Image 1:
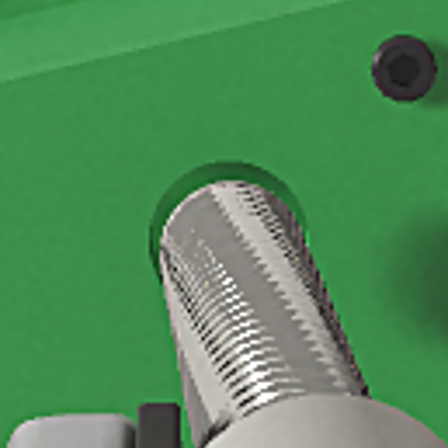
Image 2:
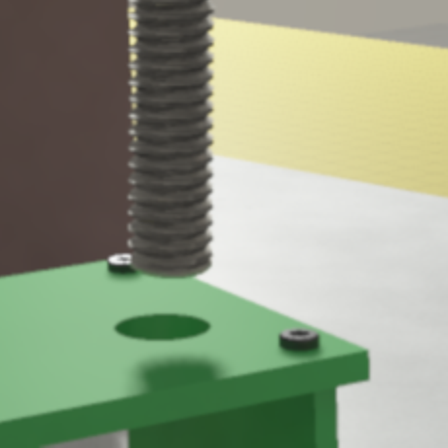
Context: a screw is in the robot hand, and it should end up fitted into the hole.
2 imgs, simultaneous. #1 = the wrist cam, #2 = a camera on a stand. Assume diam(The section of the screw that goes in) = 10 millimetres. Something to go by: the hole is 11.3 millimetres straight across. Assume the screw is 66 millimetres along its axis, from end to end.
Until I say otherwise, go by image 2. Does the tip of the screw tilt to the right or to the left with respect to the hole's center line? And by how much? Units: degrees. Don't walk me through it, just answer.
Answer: left, 2°

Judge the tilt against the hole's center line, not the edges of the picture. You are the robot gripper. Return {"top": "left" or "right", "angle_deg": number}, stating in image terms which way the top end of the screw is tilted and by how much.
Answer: {"top": "right", "angle_deg": 2}

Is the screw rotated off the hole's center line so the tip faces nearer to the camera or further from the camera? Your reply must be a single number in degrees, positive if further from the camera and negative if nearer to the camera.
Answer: 4

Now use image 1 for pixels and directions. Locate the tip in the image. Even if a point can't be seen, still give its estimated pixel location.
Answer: (230, 250)

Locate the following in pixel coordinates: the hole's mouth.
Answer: (228, 240)

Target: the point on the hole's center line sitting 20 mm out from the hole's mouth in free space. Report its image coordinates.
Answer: (226, 323)

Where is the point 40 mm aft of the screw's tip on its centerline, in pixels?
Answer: (287, 437)

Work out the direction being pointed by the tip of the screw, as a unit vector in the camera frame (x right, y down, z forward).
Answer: [-0.08, 0.00, 1.00]

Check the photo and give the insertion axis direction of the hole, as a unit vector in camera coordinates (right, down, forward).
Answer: [0.00, -0.01, 1.00]

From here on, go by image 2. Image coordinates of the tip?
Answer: (170, 266)

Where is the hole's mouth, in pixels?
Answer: (162, 326)

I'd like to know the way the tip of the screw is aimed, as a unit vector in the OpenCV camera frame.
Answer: [0.01, 0.98, 0.18]

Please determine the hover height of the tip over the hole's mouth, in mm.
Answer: 7 mm

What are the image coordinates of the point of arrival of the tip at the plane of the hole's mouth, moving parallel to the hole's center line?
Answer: (173, 326)

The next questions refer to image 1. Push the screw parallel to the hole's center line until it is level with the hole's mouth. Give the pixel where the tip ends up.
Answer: (231, 223)
